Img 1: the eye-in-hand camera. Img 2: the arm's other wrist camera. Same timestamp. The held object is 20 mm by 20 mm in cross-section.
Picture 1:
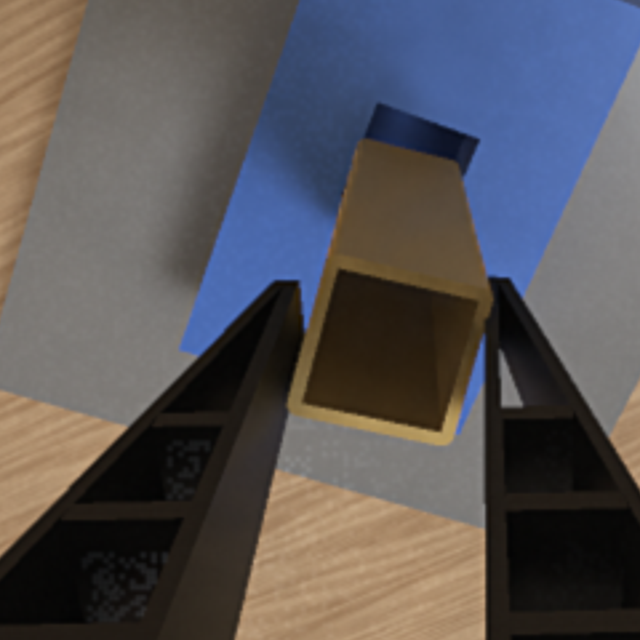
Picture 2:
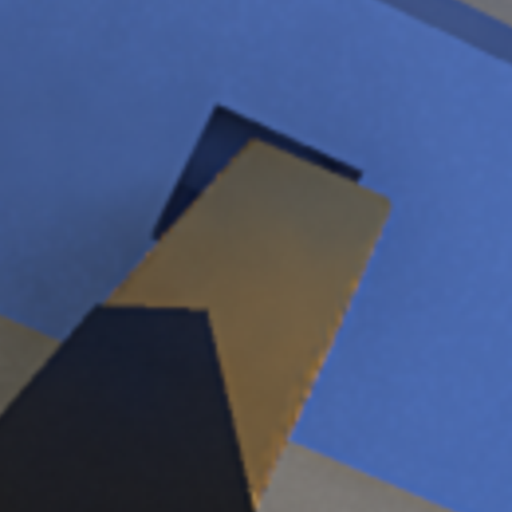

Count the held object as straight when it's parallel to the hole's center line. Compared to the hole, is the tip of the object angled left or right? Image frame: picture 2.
Right.
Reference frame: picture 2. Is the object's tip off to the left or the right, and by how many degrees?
The right, 11°
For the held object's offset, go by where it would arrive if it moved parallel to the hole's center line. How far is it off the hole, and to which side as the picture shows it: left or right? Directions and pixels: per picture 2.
5.4 mm to the right
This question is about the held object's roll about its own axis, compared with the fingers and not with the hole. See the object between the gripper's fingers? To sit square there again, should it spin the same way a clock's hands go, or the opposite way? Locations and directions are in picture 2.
It should spin the opposite way to a clock's hands, by 16°.
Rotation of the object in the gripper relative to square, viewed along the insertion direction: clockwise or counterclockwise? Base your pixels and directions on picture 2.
Clockwise
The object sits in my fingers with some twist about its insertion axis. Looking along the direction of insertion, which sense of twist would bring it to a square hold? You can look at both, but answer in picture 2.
Counterclockwise
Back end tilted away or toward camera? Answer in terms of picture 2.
toward
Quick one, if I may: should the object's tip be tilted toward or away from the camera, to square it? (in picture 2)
Toward
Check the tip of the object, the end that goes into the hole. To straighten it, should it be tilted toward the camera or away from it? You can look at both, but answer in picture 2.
Toward the camera
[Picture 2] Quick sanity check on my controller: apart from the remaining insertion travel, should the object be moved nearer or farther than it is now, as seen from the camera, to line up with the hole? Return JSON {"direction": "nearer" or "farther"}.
{"direction": "nearer"}
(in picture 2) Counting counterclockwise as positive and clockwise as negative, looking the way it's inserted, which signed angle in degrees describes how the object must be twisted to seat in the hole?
-6°
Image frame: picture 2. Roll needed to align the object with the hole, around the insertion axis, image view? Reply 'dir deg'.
cw 6
